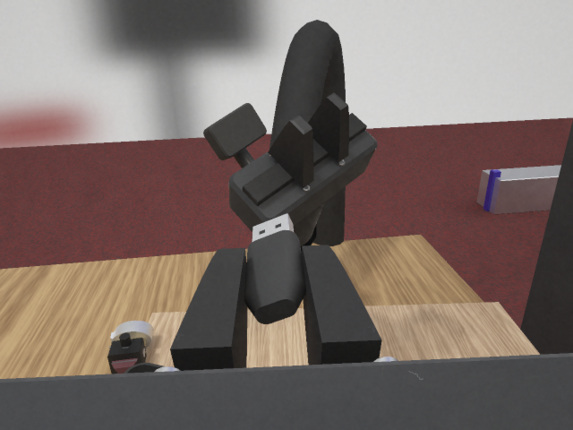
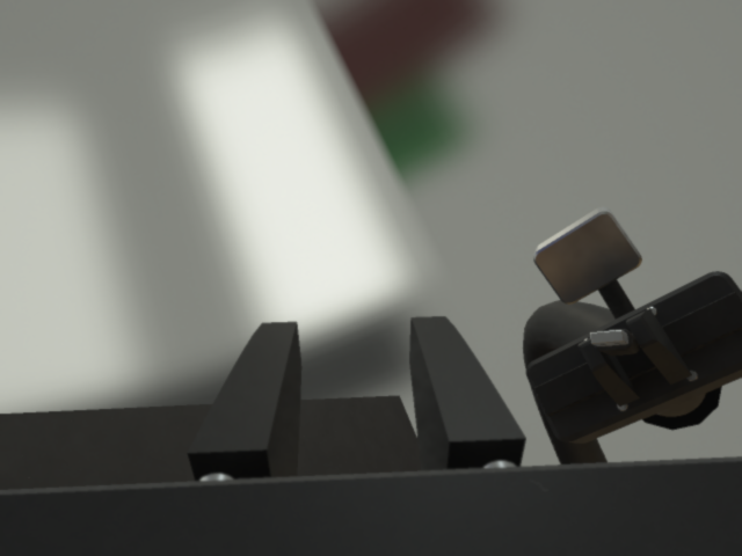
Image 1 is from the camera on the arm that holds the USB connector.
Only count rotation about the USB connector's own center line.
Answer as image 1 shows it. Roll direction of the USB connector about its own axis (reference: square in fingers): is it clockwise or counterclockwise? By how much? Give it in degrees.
counterclockwise, 22°

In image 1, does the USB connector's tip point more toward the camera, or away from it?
away

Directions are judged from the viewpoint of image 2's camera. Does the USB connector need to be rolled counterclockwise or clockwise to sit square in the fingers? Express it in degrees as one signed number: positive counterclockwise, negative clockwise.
22

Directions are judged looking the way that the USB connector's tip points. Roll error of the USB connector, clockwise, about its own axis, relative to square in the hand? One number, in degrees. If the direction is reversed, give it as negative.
-22
